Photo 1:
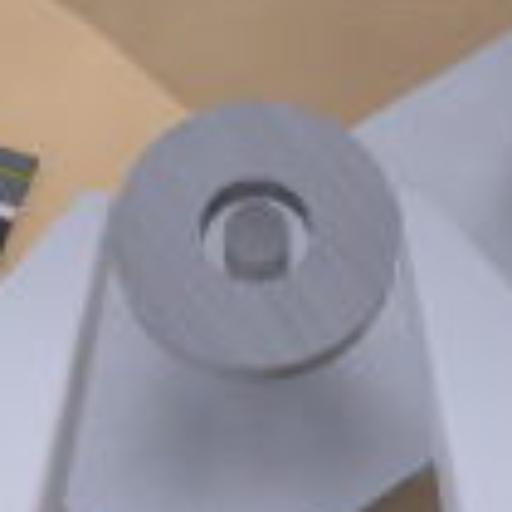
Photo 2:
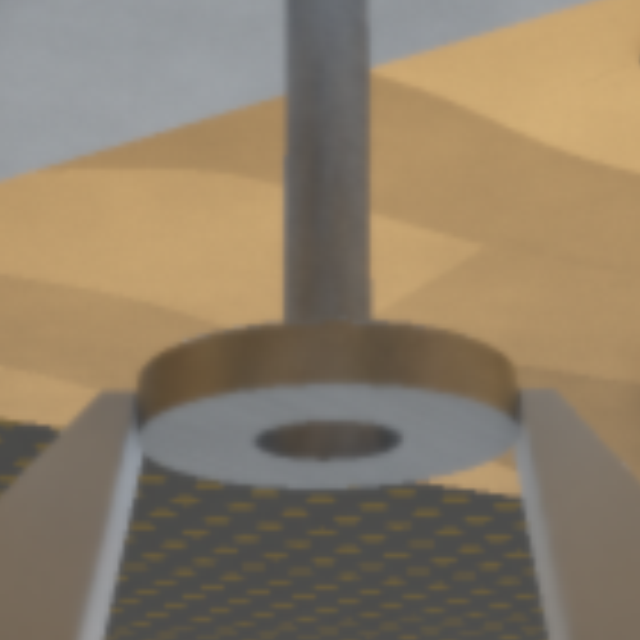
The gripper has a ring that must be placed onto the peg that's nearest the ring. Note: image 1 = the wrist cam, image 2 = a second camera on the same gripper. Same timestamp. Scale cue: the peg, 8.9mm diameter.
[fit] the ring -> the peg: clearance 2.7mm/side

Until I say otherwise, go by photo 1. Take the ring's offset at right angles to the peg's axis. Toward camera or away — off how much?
2.5 mm toward the camera.

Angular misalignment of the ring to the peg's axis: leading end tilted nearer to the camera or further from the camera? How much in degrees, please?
Nearer, 1°

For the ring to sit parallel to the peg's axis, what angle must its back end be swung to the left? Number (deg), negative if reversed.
-1
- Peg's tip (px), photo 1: (256, 232)
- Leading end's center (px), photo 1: (256, 248)
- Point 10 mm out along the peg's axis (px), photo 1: (255, 202)
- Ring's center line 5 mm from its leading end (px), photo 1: (255, 233)
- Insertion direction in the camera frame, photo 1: [0.00, 0.45, 0.89]
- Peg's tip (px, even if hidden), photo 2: (327, 382)
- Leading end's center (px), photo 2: (327, 379)
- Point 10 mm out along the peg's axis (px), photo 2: (327, 480)
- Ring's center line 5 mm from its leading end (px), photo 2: (328, 429)
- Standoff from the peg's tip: 0.5 mm
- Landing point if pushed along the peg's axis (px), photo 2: (327, 374)
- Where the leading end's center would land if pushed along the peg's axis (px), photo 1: (256, 249)
